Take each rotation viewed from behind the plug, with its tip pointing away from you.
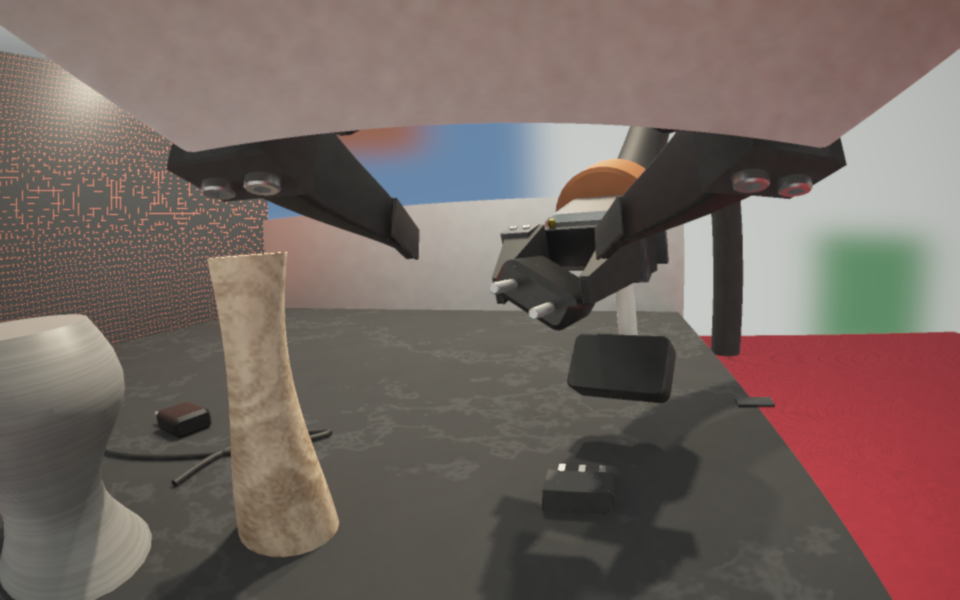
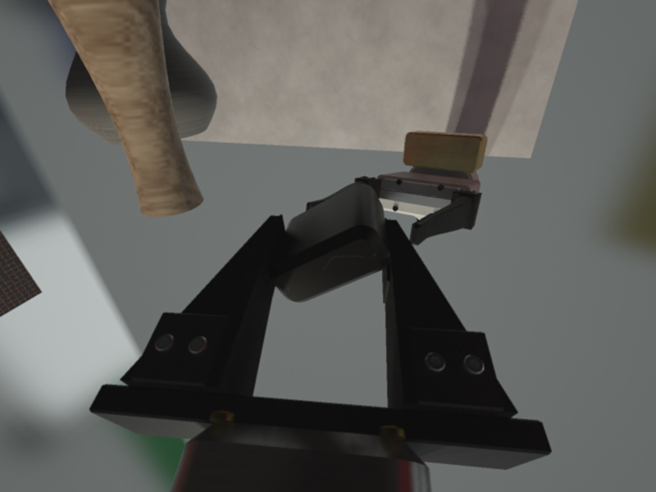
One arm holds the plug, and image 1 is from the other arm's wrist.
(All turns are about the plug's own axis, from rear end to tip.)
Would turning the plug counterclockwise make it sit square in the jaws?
No
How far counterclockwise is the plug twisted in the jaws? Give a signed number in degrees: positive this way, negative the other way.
31
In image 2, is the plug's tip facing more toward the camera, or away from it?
Away
